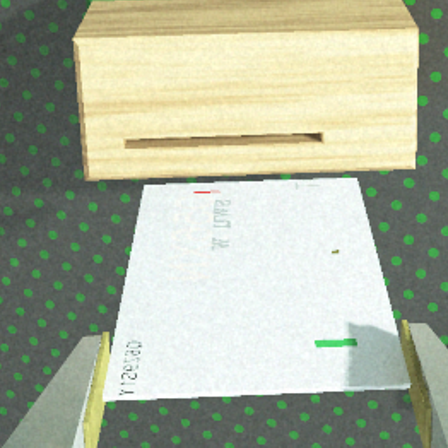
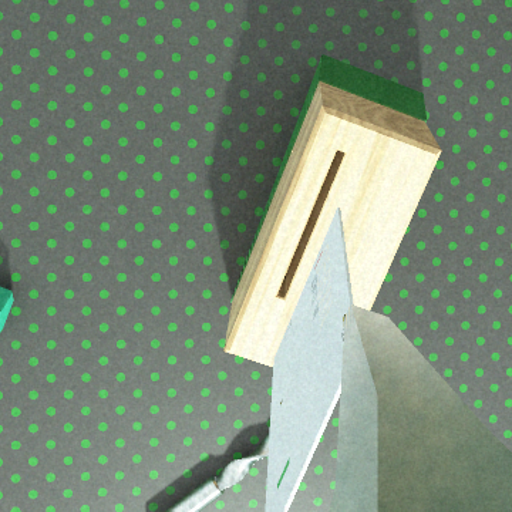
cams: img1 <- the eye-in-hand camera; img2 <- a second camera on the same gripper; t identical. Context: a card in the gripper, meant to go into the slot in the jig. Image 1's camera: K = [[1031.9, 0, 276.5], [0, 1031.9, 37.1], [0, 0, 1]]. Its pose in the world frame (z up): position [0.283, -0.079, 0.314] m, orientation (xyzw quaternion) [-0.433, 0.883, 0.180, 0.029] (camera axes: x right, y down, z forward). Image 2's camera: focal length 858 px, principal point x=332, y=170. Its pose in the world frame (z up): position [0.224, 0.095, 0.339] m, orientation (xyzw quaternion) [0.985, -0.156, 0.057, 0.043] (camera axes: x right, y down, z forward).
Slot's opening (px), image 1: x=222, y=141
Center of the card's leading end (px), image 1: x=250, y=182
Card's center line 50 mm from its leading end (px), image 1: x=254, y=285
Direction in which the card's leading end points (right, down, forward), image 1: [-0.04, -0.29, 0.96]
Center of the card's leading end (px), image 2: x=306, y=284
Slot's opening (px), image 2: x=310, y=226
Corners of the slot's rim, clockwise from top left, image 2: x=337, y=150, x=345, y=153, x=284, y=299, x=276, y=296
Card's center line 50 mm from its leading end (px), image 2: x=307, y=369
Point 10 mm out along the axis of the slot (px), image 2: x=310, y=237
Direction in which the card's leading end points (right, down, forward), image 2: [-0.04, -0.29, 0.96]
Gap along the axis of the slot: 30.3 mm
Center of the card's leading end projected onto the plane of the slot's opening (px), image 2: x=305, y=247
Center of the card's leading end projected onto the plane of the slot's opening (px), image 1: x=249, y=136

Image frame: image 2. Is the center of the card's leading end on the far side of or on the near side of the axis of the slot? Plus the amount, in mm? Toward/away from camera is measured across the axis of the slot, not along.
Far side, 7.5 mm

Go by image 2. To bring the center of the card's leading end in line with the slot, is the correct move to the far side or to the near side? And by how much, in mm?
Near side, 7.5 mm

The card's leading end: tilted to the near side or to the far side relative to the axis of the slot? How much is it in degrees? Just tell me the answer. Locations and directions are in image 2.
0°

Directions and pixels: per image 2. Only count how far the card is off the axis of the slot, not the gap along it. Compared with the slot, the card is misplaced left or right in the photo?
Left
